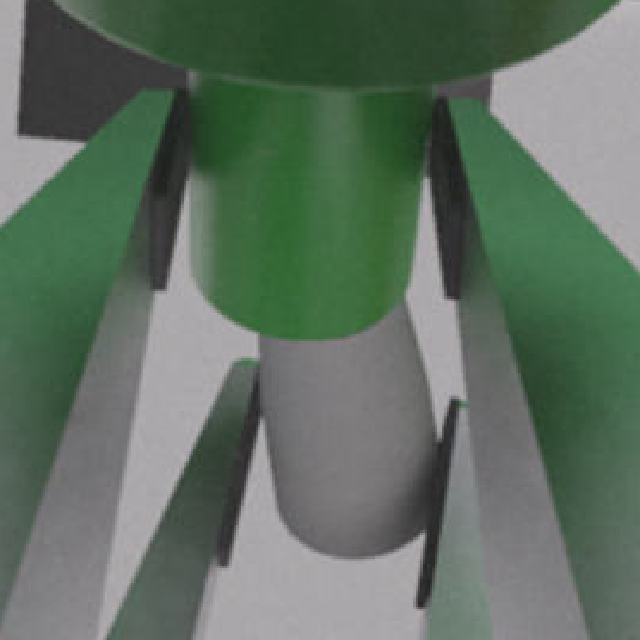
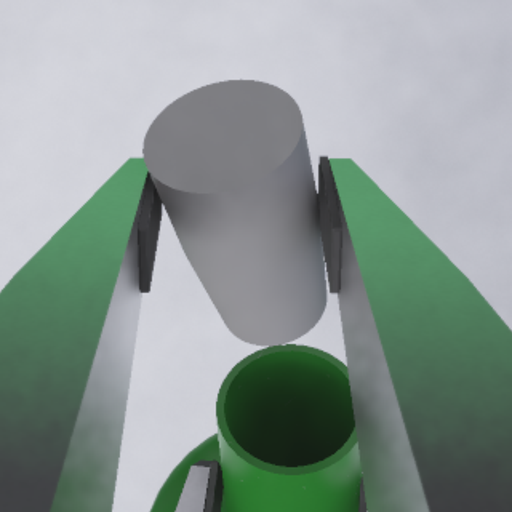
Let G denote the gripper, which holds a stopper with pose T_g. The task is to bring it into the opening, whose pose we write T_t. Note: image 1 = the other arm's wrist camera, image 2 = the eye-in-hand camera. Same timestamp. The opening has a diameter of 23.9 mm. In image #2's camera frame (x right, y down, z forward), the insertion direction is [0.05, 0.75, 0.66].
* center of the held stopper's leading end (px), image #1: [328, 286]
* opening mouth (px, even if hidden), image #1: [301, 256]
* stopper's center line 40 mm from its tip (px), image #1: [358, 482]
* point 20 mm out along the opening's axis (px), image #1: [294, 367]
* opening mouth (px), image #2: [290, 406]
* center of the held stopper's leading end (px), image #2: [274, 301]
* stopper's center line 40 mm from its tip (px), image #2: [223, 138]
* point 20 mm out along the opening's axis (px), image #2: [289, 338]
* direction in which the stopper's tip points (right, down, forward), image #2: [0.22, 0.74, 0.64]
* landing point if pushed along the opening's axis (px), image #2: [276, 355]
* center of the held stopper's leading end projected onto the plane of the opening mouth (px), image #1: [335, 197]

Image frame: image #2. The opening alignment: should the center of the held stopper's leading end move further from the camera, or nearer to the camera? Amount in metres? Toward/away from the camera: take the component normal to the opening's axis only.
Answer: nearer, 0.0110 m

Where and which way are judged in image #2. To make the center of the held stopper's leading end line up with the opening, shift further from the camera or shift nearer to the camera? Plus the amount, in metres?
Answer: nearer, 0.0110 m

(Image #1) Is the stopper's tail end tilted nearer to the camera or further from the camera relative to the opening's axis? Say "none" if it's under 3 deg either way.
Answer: none

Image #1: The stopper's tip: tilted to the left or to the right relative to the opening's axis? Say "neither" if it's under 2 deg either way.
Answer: left
